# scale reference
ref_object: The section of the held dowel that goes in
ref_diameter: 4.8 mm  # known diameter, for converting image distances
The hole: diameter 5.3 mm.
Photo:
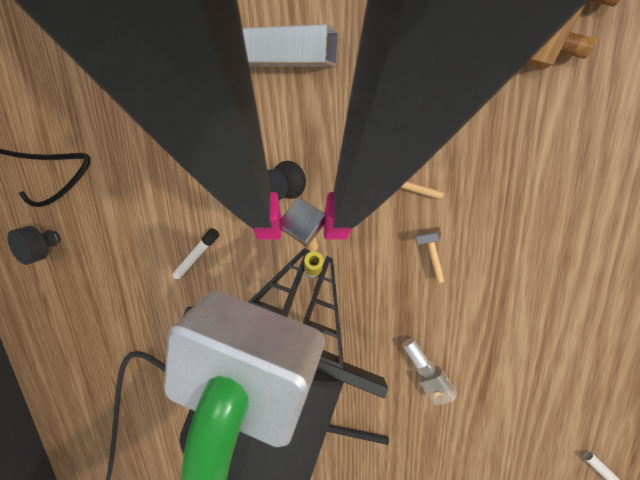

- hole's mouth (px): (314, 260)
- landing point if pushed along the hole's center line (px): (311, 257)
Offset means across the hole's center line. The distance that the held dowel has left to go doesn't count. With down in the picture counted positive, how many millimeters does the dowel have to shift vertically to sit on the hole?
1.3 mm
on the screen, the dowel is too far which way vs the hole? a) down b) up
b
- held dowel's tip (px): (312, 246)
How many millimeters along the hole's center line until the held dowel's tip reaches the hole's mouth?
Unclear when looking along the axis: roughly 14 to 33 mm. A side view would settle it.
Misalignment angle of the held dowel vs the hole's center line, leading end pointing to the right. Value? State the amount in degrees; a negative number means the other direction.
8
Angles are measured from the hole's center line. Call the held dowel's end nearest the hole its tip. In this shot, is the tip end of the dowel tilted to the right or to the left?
It's tilted to the right.
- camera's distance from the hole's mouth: 17.9 cm
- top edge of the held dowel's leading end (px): (312, 241)
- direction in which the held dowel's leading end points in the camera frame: [0.12, 0.29, 0.95]
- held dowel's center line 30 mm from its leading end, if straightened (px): (314, 223)
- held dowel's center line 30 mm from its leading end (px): (303, 224)
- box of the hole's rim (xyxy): [308, 255, 319, 265]
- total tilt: 8 degrees
